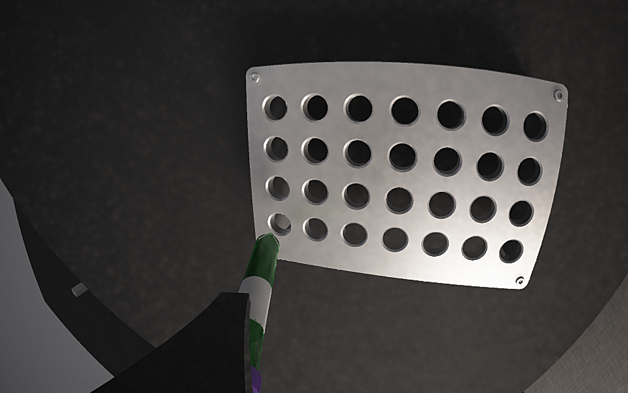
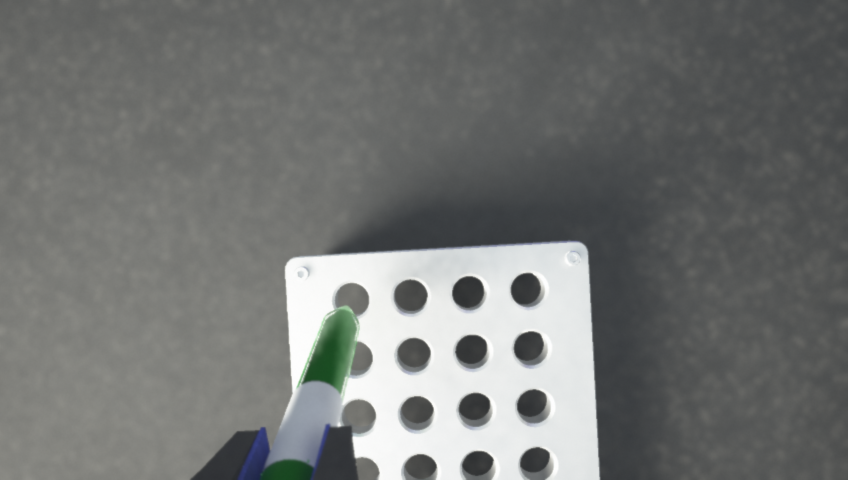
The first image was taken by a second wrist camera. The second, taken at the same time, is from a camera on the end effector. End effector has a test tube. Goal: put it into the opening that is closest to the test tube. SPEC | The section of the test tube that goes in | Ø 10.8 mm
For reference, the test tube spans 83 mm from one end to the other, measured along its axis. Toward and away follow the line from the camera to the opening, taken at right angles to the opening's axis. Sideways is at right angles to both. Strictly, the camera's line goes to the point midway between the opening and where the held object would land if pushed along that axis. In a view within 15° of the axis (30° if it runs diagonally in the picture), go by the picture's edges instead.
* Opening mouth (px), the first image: (279, 224)
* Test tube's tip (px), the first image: (270, 234)
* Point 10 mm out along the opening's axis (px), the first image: (270, 232)
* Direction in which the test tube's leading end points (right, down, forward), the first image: [-0.01, -0.34, 0.94]
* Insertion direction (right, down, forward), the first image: [0.32, -0.32, 0.89]
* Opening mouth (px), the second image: (351, 300)
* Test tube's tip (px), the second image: (345, 309)
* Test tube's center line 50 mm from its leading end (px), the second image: (307, 434)
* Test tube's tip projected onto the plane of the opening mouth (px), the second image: (352, 303)
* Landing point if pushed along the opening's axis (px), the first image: (281, 224)
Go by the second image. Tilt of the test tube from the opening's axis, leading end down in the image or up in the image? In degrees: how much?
Up, 19°
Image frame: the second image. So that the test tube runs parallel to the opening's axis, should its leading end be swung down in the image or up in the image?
Down
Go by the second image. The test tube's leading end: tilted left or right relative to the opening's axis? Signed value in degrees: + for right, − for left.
-1
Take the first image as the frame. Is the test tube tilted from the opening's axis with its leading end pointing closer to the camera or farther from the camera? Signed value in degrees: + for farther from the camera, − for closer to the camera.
+13
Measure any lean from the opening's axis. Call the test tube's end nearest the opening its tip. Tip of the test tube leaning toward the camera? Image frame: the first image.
No
